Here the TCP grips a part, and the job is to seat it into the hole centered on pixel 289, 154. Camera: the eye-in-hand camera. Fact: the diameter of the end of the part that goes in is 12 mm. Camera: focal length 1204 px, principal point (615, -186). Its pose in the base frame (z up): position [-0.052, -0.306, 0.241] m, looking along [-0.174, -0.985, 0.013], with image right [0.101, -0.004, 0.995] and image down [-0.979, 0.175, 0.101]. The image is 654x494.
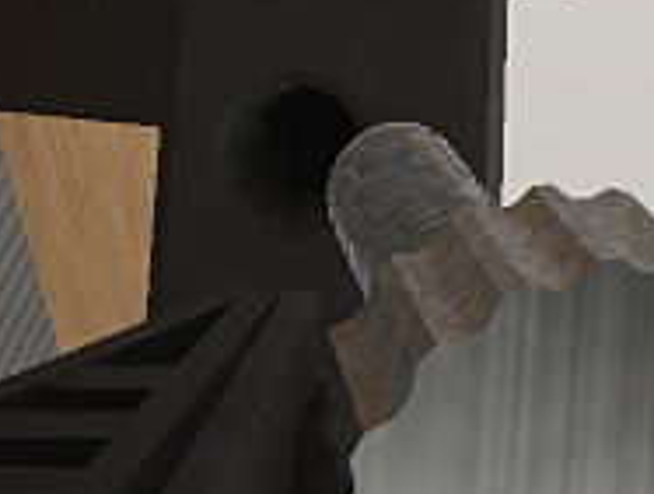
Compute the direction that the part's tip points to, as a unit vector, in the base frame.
[-0.13, -0.92, -0.38]
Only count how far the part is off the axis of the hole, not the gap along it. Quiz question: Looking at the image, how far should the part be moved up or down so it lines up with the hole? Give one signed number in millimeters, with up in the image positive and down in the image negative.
+1.0 mm
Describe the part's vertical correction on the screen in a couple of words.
Move it up
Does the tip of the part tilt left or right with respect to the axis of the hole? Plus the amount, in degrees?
Left, 21 degrees
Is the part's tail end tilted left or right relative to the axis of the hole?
Right
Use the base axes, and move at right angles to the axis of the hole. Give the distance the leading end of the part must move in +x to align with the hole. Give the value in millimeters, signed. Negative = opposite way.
-0.2
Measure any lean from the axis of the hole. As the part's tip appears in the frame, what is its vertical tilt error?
Tip tilted up
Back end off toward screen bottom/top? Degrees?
Toward screen bottom, 13°
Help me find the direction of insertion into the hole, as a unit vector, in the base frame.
[-0.33, -0.94, 0.00]
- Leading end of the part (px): (391, 183)
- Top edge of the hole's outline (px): (292, 85)
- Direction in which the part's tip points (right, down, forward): [-0.38, -0.07, 0.92]
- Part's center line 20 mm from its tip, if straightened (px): (349, 222)
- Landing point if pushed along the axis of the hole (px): (411, 164)
